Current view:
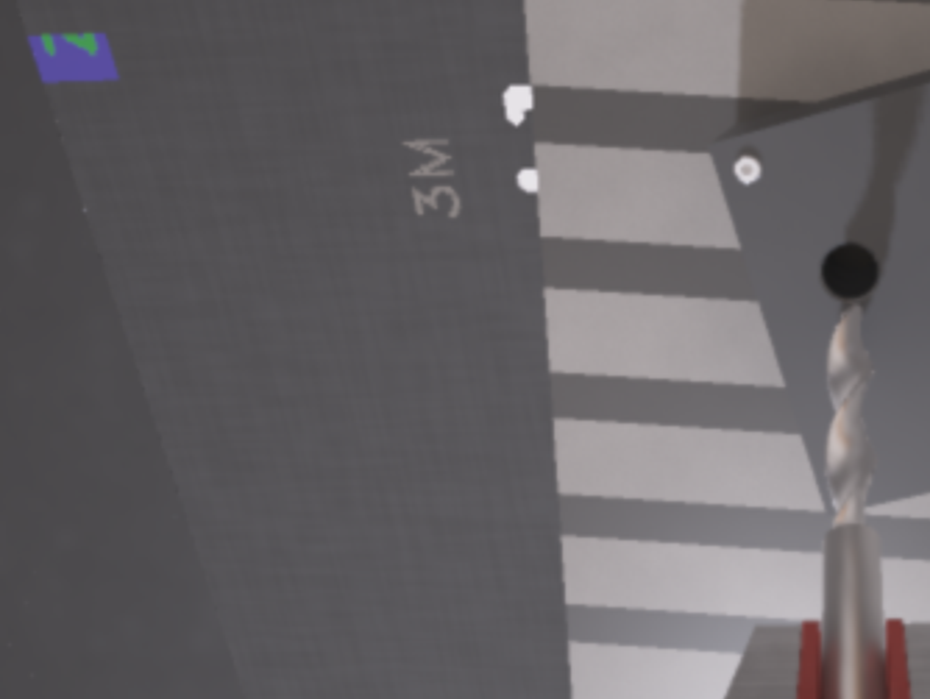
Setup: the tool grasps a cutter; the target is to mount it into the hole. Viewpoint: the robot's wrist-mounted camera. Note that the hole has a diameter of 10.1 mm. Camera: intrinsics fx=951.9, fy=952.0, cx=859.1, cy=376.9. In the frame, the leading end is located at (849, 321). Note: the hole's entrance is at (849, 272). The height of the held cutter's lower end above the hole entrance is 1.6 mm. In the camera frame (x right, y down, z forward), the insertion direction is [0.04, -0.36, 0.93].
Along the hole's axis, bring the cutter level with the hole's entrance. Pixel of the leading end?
(850, 318)

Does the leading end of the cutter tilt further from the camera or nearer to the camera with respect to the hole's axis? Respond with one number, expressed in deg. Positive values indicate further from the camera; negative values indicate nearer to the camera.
-22

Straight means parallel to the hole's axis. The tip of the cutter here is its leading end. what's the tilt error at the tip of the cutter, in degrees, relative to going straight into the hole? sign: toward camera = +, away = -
+22°

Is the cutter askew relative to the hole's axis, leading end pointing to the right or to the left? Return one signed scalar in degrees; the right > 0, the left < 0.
-6

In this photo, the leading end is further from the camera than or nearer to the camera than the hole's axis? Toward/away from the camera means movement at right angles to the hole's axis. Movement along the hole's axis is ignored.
further

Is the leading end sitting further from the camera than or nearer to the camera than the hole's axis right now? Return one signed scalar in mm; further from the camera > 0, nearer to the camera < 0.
8

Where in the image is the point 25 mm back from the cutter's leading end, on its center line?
(850, 424)

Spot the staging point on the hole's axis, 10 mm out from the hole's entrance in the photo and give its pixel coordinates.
(846, 288)

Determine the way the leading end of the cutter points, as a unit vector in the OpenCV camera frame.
[-0.01, -0.69, 0.72]

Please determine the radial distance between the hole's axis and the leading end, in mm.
8
